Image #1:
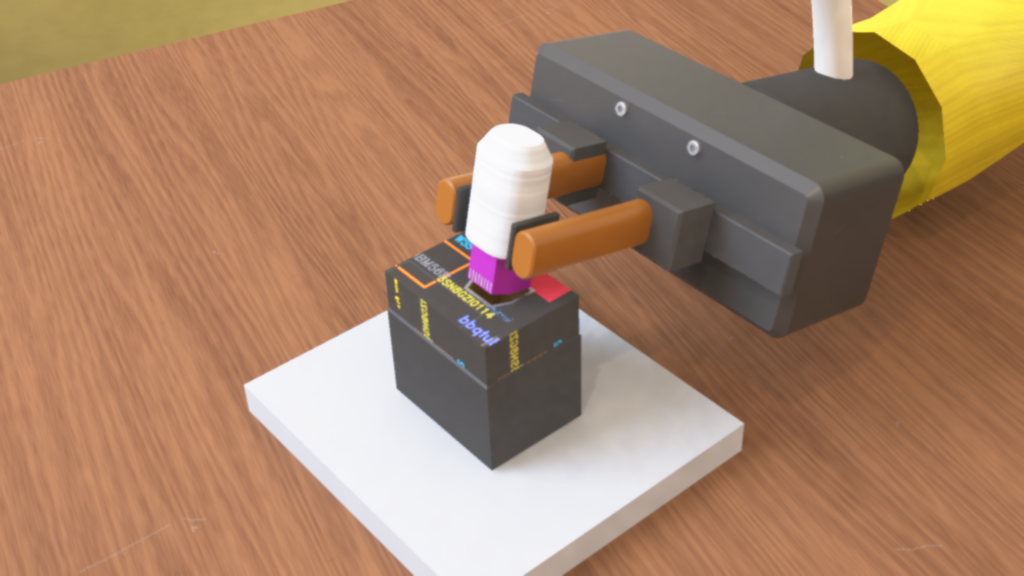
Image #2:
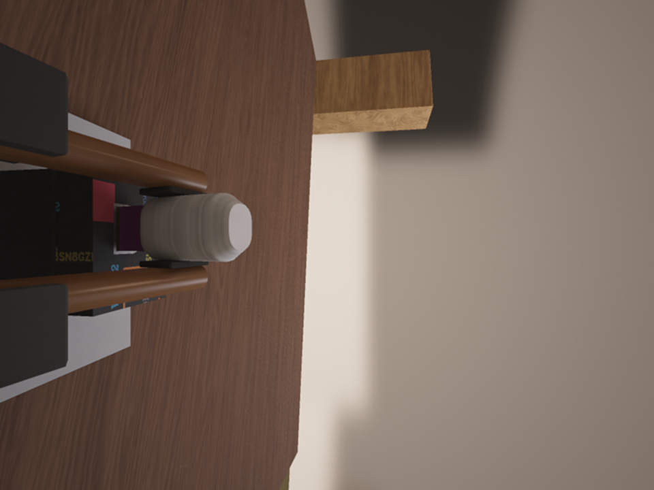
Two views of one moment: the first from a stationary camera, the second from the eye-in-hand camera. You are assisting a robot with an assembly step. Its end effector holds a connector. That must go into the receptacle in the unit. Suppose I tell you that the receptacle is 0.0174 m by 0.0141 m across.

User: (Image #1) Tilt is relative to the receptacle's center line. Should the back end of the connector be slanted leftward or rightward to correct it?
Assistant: It should be slanted leftward.

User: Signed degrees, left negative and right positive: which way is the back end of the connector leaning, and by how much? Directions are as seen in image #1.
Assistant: +10°

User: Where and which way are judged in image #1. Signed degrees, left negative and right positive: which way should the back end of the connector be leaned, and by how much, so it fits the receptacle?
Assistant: -10°

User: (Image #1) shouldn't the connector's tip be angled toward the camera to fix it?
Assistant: no

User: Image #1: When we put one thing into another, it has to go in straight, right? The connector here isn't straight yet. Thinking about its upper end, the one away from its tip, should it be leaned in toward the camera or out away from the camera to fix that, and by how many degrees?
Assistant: In toward the camera, 8 degrees.
